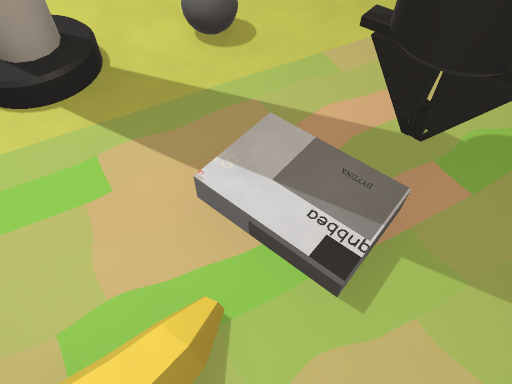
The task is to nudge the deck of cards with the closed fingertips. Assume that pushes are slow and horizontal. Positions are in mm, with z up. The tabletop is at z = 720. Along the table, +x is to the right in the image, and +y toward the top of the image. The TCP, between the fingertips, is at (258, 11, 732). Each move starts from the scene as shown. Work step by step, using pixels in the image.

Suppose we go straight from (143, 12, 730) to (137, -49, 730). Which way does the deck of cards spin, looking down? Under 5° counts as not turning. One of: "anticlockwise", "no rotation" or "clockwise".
Center of mass: (299, 193)
Path: (220, 135) to (201, 221)
Looking along the push, its line passes 49 mm right of the center of mass.
Pushing on the right turns it counterclockwise.
Answer: anticlockwise

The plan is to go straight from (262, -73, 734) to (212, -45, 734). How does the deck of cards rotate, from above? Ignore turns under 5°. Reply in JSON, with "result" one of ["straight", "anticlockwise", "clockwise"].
Center of mass: (299, 193)
Path: (469, 260) to (350, 209)
Looking along the push, its line passes 1 mm left of the center of mass.
That leaves almost no lever to turn it.
Answer: {"result": "straight"}

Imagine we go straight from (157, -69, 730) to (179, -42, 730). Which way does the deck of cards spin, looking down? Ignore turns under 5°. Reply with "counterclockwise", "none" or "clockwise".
Center of mass: (299, 193)
Path: (238, 255) to (283, 209)
The line of the push goes through the center of mass.
That leaves almost no lever to turn it.
Answer: none

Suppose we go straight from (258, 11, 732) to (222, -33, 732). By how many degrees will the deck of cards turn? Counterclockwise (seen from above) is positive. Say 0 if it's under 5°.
Center of mass: (299, 193)
Path: (412, 134) to (364, 193)
Looking along the push, its line passes 28 mm left of the center of mass.
Pushing on the left turns it clockwise.
Answer: -11

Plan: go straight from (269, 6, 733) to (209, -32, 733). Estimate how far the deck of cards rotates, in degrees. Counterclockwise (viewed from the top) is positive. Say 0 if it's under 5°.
Center of mass: (299, 193)
Path: (433, 139) to (340, 189)
Looking along the push, its line passes 12 mm left of the center of mass.
Pushing on the left turns it clockwise.
Answer: -6

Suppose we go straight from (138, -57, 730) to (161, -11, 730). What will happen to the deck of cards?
Center of mass: (299, 193)
Path: (202, 232) to (249, 163)
Looking along the push, its line passes 33 mm left of the center of mass.
Pushing on the left turns it clockwise.
Answer: It slides, and turns clockwise by about 30° (seen from above).

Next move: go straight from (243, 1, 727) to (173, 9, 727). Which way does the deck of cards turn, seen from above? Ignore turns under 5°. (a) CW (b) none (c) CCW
Center of mass: (299, 193)
Path: (387, 152) to (269, 142)
Looking along the push, its line passes 38 mm right of the center of mass.
Pushing on the right turns it counterclockwise.
Answer: c

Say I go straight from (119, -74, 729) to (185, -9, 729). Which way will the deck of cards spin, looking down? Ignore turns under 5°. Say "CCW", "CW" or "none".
Center of mass: (299, 193)
Path: (158, 266) to (291, 162)
Looking along the push, its line passes 18 mm left of the center of mass.
Pushing on the left turns it clockwise.
Answer: CW
